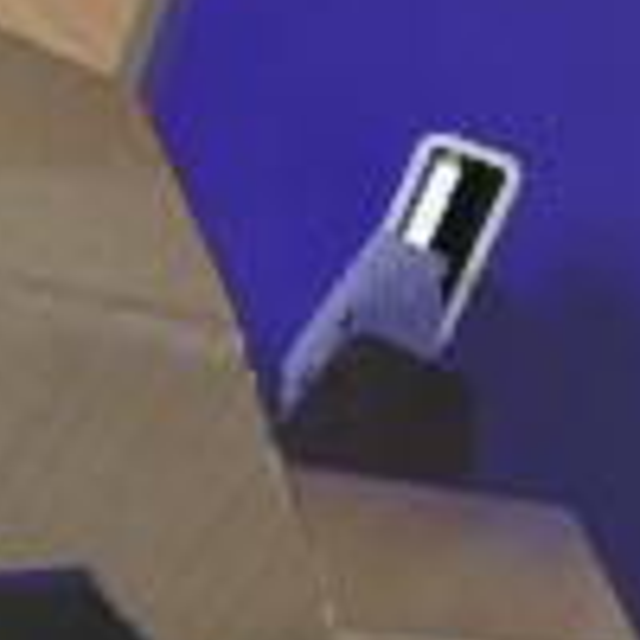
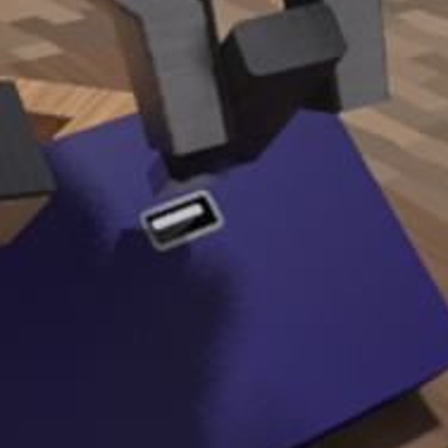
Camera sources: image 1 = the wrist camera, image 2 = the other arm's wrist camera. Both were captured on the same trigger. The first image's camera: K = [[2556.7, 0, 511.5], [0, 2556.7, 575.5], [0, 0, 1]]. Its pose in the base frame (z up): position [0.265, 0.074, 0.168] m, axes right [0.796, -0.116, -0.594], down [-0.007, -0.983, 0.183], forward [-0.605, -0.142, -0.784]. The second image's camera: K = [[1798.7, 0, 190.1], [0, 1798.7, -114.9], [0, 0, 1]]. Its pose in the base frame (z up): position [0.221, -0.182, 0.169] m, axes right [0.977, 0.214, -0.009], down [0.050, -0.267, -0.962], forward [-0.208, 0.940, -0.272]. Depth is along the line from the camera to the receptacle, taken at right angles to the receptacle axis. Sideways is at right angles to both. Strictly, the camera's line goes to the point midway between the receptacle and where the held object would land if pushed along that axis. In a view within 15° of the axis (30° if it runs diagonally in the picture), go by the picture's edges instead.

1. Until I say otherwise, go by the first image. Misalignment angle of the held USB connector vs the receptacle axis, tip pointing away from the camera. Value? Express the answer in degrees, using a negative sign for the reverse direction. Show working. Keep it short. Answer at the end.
If it were straight, the held USB connector would be seen about 27° from end-on
It's seen about 38° from end-on
Its rear end leans 38 - 27 = 11° farther from the camera, so its tip points closer to the camera
Final answer: -11

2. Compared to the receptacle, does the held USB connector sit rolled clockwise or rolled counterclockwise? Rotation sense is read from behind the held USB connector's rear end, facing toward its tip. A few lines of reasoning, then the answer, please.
Across its tip, its midline runs from (331, 291) to (396, 322)
Matched to the receptacle, that would run from (329, 294) to (398, 318)
So it's rolled about 8° clockwise
Final answer: Clockwise

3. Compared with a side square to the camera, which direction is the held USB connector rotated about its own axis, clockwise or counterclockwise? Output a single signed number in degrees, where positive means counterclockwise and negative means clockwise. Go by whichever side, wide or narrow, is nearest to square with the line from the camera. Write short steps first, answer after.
Across its tip, its midline runs from (331, 291) to (396, 322)
Square to the camera, that would run from (327, 303) to (400, 310)
So it's rolled about 26° clockwise
Final answer: -26
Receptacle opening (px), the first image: (434, 242)
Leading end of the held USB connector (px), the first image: (364, 306)
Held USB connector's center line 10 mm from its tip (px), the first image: (354, 413)
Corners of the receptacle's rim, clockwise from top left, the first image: (434, 142), (510, 170), (434, 337), (360, 312)
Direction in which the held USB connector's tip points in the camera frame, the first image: [0.01, -0.69, 0.72]
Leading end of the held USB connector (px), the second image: (184, 176)
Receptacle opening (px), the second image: (182, 219)
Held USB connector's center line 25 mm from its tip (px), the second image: (232, 114)
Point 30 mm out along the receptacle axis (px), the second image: (272, 135)
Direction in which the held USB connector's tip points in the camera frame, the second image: [-0.28, 0.50, 0.82]
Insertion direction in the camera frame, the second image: [-0.45, 0.55, 0.71]
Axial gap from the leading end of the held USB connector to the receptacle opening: 8.5 mm
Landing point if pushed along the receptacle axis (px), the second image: (160, 199)
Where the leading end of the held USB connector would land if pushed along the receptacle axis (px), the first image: (361, 245)
